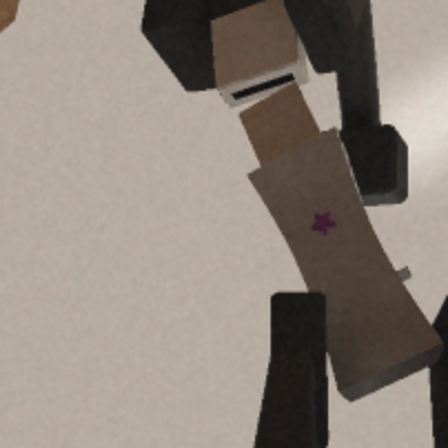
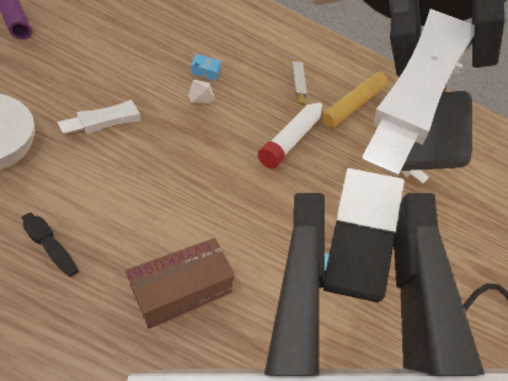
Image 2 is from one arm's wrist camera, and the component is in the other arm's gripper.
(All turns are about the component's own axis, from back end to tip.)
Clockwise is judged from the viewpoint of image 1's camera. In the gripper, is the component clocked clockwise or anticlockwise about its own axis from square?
Anticlockwise

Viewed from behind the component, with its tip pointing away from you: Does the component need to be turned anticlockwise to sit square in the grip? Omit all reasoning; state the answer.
No
